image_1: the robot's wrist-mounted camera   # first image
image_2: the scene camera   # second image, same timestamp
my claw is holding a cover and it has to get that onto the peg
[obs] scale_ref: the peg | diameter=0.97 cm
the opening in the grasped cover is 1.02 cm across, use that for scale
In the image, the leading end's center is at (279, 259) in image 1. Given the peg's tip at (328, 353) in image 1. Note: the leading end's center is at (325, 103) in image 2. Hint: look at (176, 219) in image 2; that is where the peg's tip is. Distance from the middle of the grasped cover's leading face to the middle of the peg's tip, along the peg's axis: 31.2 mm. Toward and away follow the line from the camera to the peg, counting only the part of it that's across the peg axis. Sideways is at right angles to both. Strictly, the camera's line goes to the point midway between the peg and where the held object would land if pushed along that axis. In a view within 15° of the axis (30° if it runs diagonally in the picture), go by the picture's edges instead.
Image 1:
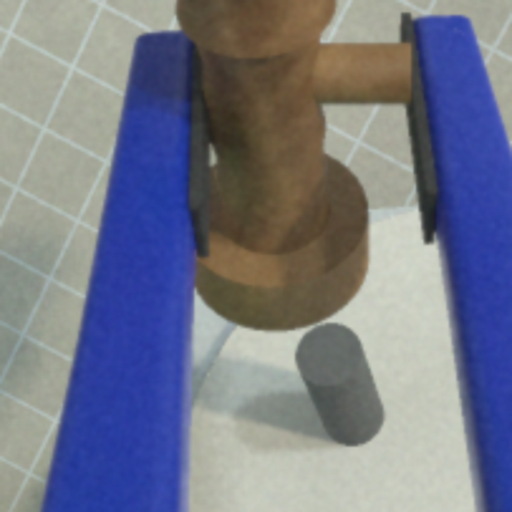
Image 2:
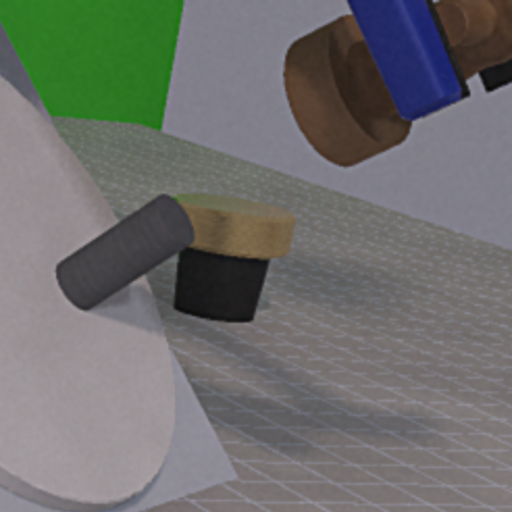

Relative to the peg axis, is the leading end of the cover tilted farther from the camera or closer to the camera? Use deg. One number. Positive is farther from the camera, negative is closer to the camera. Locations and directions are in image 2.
10

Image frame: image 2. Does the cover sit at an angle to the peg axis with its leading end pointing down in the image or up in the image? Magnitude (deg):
up, 7°

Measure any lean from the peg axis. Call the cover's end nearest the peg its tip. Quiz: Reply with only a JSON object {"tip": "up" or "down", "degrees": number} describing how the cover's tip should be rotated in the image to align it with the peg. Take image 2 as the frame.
{"tip": "down", "degrees": 7}

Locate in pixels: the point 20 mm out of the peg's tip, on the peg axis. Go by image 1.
(301, 285)

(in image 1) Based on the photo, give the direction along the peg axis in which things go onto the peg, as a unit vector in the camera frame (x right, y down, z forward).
[0.16, 0.58, 0.80]

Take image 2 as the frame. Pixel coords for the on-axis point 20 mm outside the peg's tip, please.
(273, 154)

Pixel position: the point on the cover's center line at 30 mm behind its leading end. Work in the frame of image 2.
(491, 21)

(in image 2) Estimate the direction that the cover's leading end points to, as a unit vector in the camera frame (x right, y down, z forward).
[-0.66, 0.24, 0.71]

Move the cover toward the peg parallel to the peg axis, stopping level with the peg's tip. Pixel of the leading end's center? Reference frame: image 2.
(170, 206)

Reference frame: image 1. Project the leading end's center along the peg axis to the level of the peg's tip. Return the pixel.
(325, 369)

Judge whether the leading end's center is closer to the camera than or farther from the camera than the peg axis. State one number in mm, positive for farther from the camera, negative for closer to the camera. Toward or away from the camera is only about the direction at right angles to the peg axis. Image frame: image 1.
-2

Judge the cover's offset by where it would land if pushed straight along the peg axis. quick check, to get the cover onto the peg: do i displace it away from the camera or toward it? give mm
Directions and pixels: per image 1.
away from the camera, 2 mm
